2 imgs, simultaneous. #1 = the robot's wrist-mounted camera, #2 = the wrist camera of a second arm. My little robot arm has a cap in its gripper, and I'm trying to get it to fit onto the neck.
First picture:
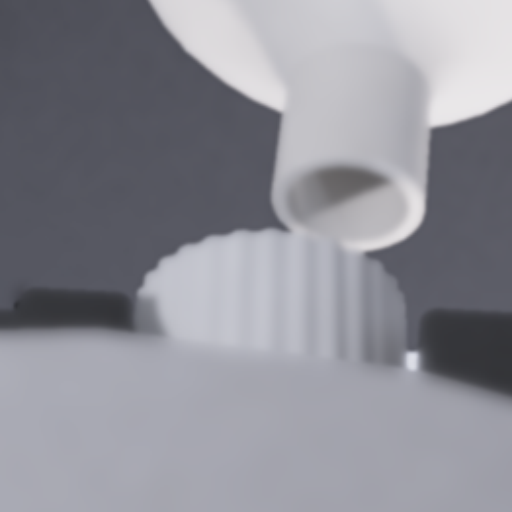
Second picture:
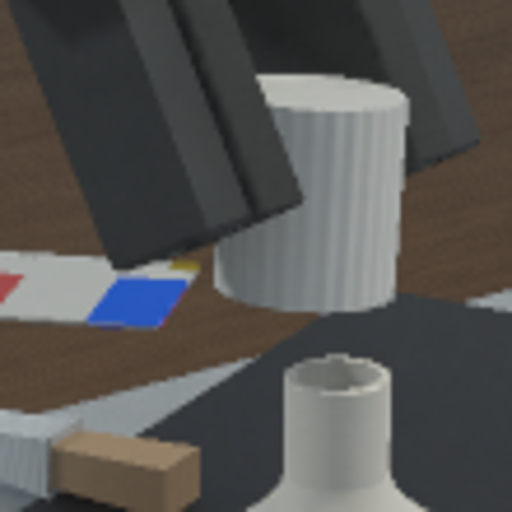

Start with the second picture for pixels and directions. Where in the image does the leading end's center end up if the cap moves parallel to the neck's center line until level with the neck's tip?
(303, 384)

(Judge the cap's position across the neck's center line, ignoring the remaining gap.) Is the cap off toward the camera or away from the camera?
toward the camera

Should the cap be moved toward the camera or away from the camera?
away from the camera

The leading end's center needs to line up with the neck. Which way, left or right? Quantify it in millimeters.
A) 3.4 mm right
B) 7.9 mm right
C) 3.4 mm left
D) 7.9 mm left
A

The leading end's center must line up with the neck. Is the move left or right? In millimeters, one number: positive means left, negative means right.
-3.4

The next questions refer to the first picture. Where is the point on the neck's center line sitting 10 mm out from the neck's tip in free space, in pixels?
(336, 320)

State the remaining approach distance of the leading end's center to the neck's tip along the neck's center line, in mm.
10.3 mm

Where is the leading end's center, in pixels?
(271, 311)

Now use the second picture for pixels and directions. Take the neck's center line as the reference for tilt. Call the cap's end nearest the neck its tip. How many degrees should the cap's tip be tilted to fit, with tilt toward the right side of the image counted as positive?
3°

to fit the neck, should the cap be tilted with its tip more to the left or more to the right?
right

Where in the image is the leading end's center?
(303, 288)

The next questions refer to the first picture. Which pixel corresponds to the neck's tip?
(347, 205)

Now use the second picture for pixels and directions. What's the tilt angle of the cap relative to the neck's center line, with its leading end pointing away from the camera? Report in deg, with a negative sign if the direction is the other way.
-4

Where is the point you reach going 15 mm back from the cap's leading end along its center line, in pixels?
(312, 140)

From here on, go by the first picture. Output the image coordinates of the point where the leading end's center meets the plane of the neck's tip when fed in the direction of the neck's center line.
(286, 192)

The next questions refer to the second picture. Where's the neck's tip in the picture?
(337, 374)

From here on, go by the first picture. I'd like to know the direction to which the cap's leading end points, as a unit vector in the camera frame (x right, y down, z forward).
[-0.02, -0.82, 0.57]

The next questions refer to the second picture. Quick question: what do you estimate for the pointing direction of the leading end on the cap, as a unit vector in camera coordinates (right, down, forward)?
[-0.07, 0.94, 0.34]

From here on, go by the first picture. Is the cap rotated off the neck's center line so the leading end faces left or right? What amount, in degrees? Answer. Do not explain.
left, 5 degrees
